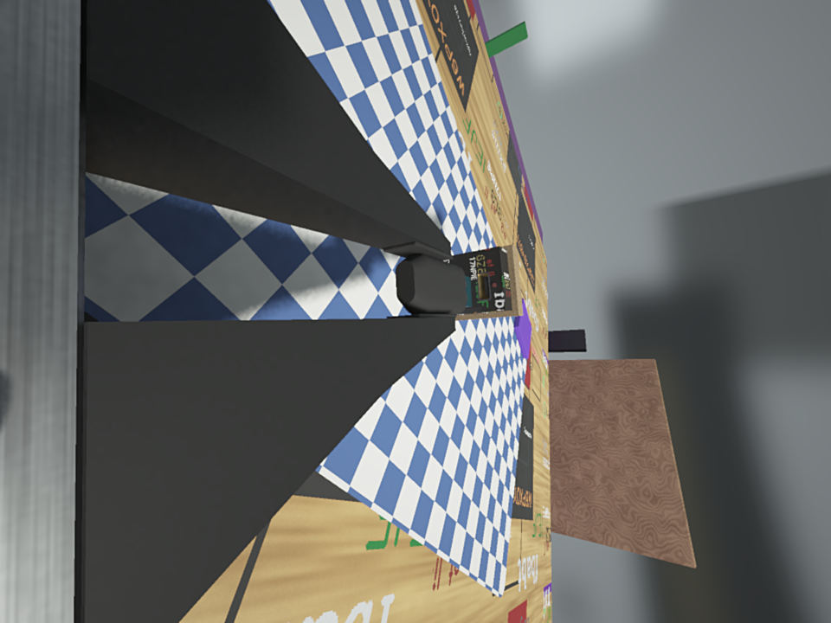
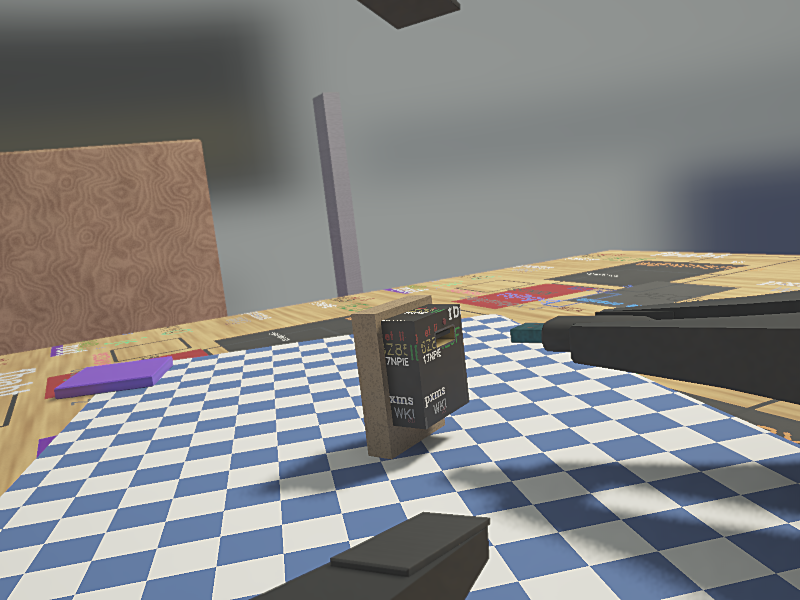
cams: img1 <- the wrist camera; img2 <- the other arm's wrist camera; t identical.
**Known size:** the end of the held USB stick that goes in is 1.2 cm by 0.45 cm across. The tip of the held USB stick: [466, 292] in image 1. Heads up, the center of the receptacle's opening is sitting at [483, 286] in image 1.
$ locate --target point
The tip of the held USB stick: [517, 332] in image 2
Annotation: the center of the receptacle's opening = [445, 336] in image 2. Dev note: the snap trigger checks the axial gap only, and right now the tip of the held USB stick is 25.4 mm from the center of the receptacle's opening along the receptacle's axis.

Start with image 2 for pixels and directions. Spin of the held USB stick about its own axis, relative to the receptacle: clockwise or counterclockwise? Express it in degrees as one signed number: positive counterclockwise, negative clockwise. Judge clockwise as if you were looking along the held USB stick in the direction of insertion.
-1
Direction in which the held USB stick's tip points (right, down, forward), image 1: [0.51, 0.02, 0.86]
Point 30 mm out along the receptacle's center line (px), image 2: [525, 338]

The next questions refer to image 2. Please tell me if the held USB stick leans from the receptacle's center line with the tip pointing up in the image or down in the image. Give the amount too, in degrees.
0 degrees

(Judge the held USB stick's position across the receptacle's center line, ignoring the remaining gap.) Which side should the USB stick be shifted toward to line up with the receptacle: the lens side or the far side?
the lens side

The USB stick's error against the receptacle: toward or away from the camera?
Away
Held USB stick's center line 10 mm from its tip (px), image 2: [546, 333]
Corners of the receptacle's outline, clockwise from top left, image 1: [477, 274], [487, 272], [489, 298], [479, 299]

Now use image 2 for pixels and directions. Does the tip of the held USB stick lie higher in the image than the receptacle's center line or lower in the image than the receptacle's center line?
Higher

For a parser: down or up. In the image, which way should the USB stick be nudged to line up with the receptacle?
down
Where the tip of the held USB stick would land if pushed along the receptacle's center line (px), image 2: [451, 331]
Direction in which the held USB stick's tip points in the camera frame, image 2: [-0.82, 0.01, 0.57]
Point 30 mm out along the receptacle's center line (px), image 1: [458, 280]
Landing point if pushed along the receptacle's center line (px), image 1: [486, 295]
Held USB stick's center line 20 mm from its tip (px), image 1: [444, 288]
